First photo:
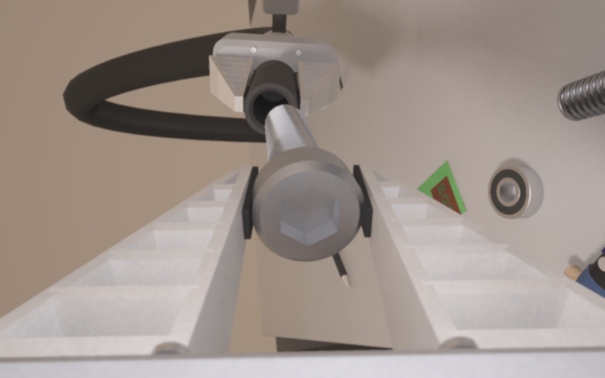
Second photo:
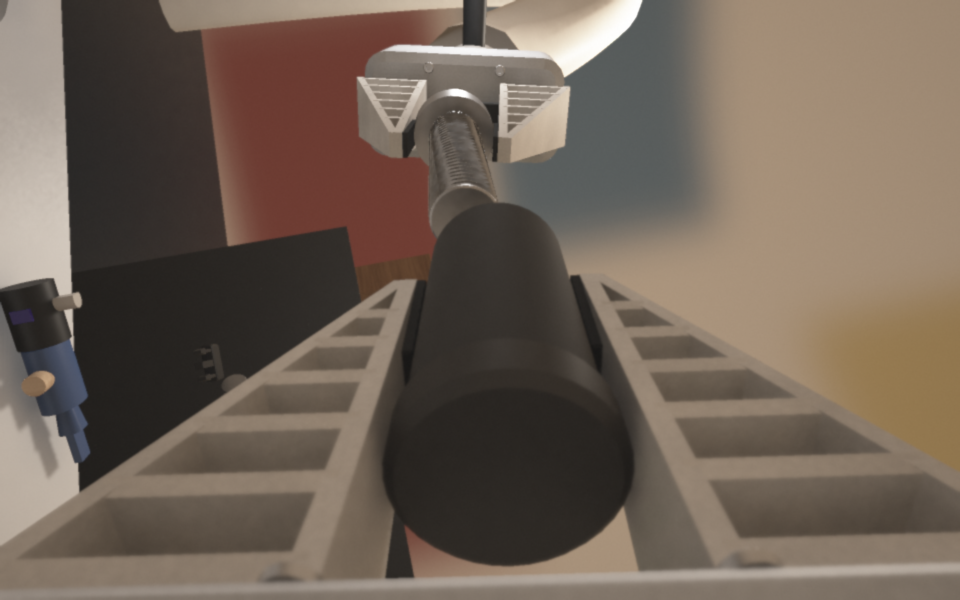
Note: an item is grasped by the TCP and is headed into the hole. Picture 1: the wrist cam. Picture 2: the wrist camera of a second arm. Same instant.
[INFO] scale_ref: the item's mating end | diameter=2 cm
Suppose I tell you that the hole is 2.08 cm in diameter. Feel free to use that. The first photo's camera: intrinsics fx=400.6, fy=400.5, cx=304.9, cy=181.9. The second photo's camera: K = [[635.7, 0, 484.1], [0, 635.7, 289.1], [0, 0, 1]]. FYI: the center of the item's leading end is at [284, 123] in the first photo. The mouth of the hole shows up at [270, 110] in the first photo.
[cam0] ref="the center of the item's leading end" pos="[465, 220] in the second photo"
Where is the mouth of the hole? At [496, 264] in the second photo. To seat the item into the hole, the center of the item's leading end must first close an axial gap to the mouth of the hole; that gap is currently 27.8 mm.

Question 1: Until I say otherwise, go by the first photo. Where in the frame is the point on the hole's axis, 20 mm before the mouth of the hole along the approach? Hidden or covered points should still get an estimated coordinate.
[269, 120]
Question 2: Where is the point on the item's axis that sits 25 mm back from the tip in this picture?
[288, 138]
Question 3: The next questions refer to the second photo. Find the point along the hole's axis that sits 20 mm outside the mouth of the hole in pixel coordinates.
[495, 234]
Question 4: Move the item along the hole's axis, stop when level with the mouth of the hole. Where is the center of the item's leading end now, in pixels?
[462, 260]
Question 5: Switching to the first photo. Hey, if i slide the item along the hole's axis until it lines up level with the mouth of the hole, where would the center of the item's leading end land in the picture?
[285, 108]
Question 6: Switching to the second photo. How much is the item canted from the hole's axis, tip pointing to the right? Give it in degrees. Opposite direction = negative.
4
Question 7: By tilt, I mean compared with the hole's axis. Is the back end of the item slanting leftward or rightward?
It slants leftward.
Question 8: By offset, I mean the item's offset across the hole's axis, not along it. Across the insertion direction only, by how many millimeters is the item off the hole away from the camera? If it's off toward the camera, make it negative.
-1.0 mm
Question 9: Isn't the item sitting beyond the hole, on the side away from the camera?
No
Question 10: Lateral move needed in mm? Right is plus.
7.9 mm
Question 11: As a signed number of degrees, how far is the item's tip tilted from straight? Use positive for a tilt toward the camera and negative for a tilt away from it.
-3°
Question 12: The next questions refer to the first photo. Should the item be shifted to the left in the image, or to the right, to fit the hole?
It should be shifted to the left.
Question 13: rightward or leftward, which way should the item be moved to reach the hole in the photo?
leftward
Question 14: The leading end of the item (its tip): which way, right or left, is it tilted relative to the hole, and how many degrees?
Left, 4°
